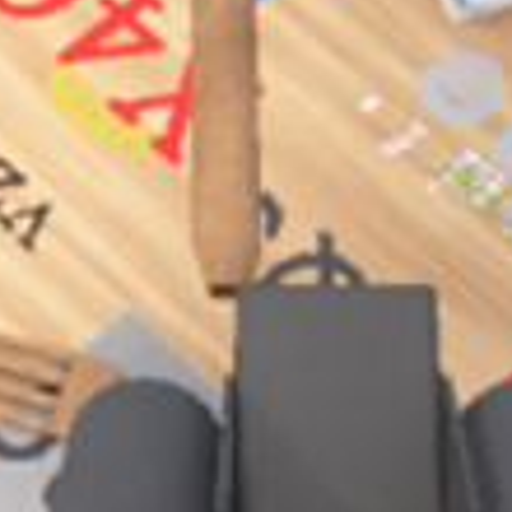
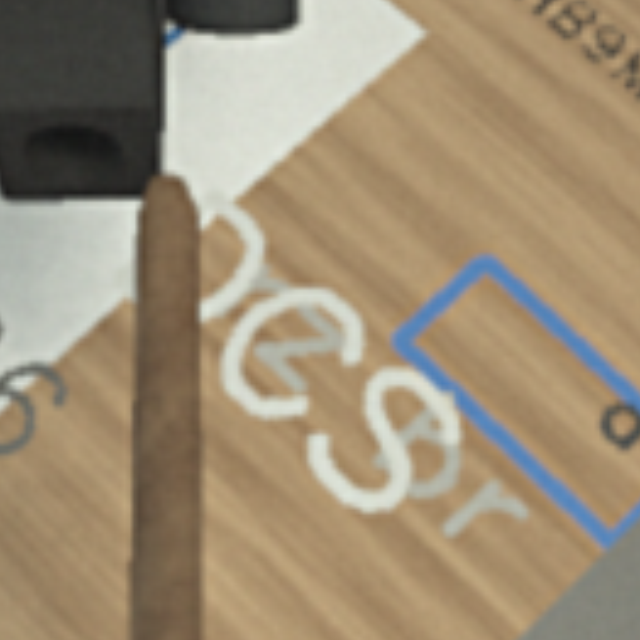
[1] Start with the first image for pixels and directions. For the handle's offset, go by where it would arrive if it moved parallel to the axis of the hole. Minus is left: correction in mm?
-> 8.7 mm

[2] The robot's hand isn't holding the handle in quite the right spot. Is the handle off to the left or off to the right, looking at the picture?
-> It's off to the left.

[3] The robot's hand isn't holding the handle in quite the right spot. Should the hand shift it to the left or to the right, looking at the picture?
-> It should shift it to the right.

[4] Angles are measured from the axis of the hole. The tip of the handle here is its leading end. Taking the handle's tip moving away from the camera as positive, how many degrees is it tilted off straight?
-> 9.2°

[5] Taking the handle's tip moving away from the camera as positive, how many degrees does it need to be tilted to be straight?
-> -9.2°

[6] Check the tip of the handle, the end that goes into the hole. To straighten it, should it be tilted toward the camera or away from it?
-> Toward the camera
